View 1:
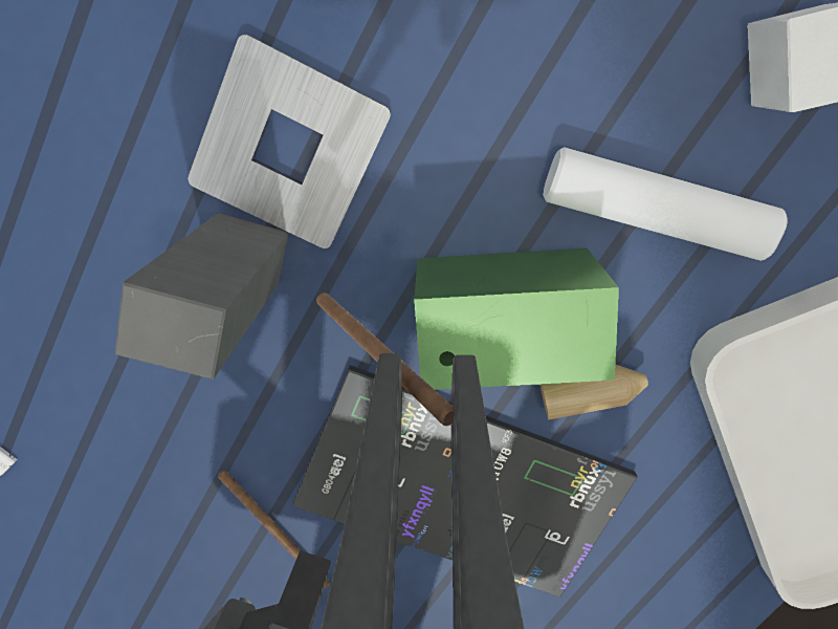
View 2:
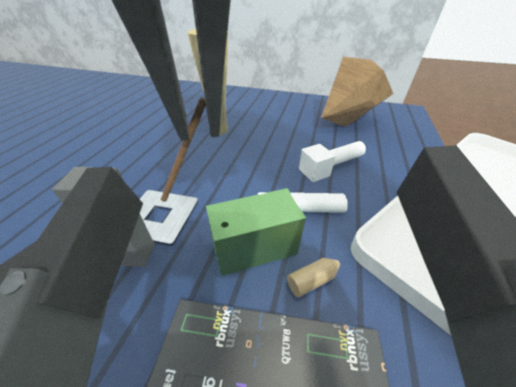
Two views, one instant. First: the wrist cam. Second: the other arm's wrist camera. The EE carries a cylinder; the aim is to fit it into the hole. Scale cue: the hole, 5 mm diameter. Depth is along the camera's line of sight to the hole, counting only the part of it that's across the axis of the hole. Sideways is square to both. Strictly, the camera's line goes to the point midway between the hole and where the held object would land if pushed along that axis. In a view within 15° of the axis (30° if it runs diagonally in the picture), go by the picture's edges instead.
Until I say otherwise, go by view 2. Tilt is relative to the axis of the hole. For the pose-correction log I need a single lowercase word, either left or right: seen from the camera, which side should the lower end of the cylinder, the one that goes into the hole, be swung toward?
right
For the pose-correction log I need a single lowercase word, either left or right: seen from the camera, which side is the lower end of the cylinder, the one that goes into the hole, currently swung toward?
left
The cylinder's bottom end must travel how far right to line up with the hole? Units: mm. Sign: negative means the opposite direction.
+32.3
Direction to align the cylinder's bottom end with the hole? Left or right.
Right
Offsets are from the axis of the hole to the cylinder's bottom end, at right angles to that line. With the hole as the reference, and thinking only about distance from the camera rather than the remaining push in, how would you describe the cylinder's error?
Further from the camera than the target
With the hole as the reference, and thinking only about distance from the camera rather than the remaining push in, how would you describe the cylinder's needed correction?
Closer to the camera
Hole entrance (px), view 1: (447, 358)
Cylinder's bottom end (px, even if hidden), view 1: (322, 299)
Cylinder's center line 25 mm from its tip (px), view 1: (358, 331)
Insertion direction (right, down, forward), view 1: [0.02, -0.37, 0.93]
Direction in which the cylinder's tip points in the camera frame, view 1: [-0.47, -0.35, 0.81]
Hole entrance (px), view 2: (224, 224)
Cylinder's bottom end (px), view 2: (163, 200)
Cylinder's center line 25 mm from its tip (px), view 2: (175, 170)
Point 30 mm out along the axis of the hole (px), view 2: (220, 188)
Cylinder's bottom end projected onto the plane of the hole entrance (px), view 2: (166, 209)
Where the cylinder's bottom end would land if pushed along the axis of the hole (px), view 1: (327, 289)
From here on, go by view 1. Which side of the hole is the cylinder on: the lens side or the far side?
the lens side
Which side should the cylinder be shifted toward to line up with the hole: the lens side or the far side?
the far side
